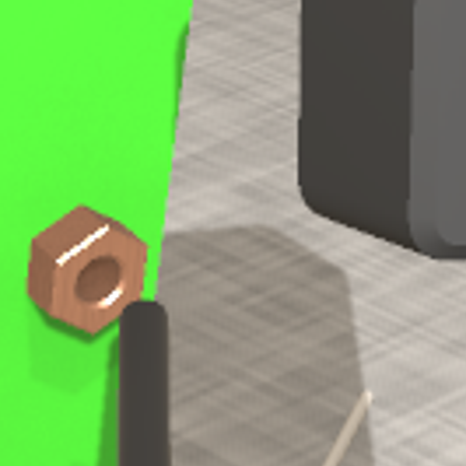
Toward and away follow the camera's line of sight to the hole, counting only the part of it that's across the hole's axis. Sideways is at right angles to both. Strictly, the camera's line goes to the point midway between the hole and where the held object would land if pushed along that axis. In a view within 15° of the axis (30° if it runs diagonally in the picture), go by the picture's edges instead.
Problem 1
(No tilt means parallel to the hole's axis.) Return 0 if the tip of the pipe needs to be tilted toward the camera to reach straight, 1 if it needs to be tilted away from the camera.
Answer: 0
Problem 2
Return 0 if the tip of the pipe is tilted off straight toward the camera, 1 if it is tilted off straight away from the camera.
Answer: 1
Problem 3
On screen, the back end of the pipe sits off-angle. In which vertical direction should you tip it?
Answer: Up
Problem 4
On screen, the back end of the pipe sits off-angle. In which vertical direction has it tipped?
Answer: Down
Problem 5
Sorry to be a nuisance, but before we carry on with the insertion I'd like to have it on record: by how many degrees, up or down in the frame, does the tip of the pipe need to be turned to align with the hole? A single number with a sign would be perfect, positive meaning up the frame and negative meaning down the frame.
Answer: -21°
